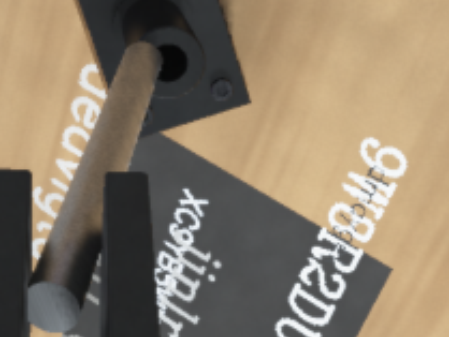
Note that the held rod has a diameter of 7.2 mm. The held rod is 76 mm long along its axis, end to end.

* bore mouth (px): (168, 63)
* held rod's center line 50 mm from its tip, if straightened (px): (166, 138)
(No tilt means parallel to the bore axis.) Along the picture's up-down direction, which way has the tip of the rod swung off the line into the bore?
Upward
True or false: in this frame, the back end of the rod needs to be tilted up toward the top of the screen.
True
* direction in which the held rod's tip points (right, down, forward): [0.23, -0.33, 0.91]
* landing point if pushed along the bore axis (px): (142, 57)
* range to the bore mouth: 19.6 cm
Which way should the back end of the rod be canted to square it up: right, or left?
It should be canted right.
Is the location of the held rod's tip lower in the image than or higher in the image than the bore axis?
higher
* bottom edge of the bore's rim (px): (167, 82)
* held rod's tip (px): (142, 59)
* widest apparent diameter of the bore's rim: 40 px
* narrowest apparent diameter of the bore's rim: 38 px
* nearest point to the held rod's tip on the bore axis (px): (169, 65)
